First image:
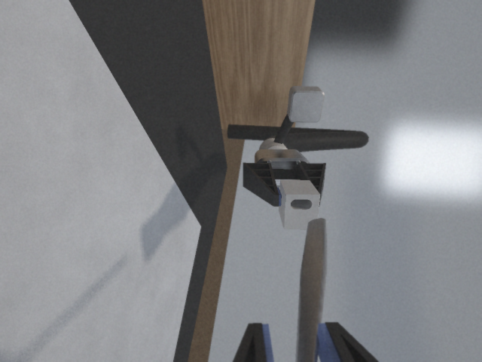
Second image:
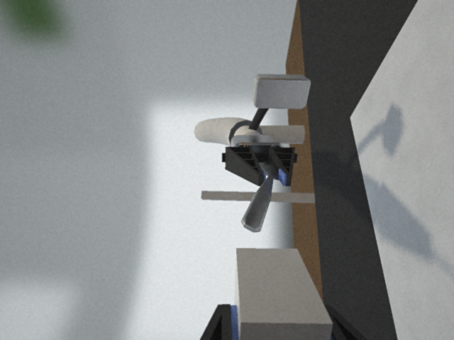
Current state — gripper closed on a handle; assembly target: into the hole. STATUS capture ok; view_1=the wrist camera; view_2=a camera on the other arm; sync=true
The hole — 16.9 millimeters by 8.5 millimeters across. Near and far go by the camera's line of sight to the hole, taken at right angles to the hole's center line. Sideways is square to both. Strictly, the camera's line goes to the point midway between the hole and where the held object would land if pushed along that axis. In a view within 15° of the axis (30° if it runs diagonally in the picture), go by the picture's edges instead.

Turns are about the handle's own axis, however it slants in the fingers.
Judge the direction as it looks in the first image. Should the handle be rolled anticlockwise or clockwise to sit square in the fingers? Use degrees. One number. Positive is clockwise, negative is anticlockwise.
+23

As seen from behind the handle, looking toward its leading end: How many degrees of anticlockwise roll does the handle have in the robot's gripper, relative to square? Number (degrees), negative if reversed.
+23

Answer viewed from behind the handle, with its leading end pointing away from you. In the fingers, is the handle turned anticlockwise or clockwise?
Anticlockwise

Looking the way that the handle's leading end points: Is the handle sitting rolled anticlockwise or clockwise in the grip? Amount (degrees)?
23° anticlockwise
